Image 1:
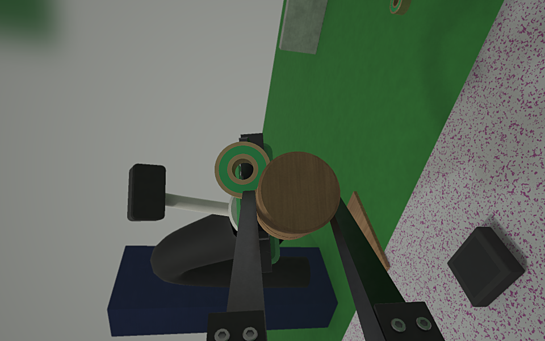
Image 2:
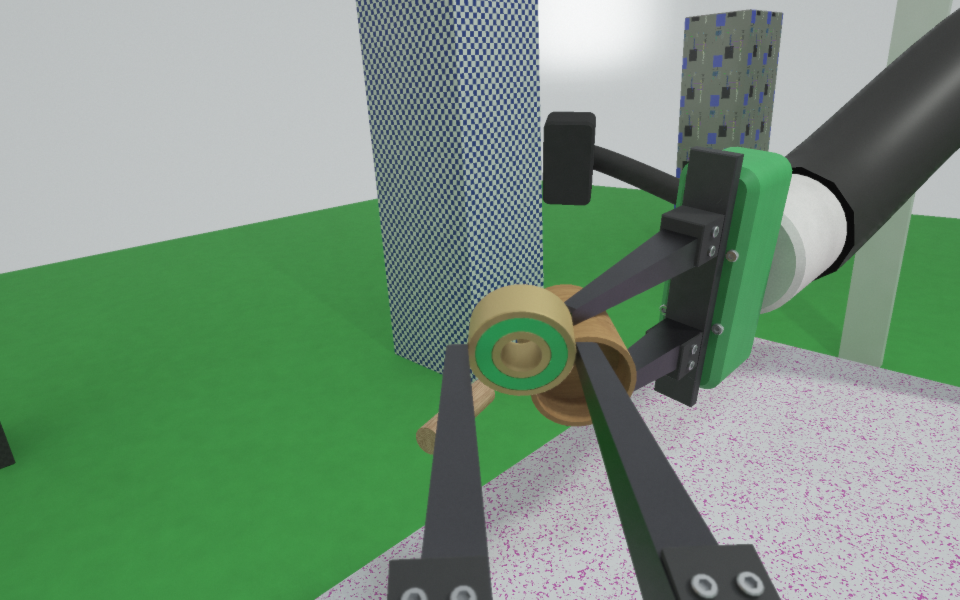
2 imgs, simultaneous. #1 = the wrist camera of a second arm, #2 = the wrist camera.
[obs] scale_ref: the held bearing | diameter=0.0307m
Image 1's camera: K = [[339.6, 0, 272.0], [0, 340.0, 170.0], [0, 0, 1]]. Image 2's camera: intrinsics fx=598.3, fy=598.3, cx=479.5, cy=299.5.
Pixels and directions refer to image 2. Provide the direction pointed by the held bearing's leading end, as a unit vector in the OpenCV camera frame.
[0.05, -0.55, 0.83]
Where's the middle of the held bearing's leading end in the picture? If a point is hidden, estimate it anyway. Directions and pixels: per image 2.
(520, 327)
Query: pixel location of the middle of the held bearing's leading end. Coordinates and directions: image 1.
(242, 169)
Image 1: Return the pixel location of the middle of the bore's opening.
(287, 206)
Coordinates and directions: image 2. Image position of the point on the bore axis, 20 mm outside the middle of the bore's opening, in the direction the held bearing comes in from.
(598, 422)
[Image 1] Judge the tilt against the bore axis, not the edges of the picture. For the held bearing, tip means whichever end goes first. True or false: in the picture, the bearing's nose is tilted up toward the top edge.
False
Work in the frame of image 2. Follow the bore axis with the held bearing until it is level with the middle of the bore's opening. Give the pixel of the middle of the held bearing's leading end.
(519, 323)
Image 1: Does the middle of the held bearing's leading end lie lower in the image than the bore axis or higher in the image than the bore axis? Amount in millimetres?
higher, 20.2 mm
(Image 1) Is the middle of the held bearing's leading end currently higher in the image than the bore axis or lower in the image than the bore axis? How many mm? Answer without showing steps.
higher, 20.2 mm
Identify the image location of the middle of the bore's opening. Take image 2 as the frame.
(583, 383)
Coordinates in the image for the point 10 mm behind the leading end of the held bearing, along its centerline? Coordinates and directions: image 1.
(244, 171)
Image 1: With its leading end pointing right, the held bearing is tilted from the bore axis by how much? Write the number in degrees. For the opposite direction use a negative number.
-6
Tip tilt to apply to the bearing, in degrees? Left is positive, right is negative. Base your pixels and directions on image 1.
-6°
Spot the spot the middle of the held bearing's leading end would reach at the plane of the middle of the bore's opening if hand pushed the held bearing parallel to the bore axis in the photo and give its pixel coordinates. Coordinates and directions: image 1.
(242, 167)
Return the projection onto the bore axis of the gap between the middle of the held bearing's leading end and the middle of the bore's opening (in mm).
2.6 mm
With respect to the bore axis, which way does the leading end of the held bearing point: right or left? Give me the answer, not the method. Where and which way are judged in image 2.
right
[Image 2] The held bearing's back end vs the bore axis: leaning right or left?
left
